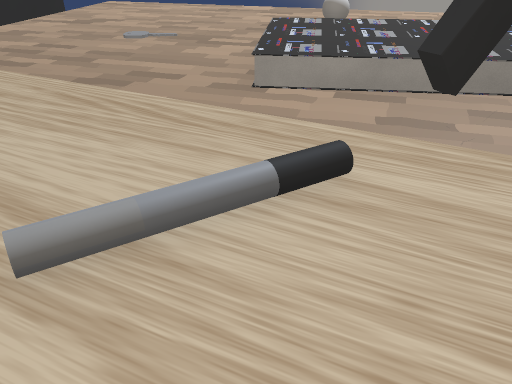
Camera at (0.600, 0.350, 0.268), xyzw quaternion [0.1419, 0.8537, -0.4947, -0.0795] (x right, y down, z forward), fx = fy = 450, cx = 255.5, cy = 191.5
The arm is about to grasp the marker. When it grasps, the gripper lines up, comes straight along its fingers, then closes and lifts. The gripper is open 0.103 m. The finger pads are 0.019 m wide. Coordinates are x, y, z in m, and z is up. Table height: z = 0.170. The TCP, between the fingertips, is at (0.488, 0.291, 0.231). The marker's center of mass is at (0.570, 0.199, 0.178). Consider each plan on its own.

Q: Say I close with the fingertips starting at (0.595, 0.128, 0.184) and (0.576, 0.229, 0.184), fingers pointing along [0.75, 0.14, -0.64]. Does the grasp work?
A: Yes

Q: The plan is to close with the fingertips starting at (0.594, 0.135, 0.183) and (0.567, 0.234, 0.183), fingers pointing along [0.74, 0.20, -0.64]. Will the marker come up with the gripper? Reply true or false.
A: true

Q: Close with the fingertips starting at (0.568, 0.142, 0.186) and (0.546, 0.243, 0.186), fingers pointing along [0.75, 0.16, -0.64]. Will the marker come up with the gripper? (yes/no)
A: yes

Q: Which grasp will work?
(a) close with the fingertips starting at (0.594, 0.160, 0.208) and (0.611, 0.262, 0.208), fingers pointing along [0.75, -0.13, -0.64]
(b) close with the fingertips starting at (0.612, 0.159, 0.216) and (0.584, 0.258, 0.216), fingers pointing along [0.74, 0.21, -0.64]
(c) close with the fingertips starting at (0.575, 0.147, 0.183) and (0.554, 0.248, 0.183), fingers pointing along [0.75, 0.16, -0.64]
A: (c)

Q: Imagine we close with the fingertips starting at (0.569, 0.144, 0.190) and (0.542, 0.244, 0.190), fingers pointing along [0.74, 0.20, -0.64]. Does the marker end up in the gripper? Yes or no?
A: No
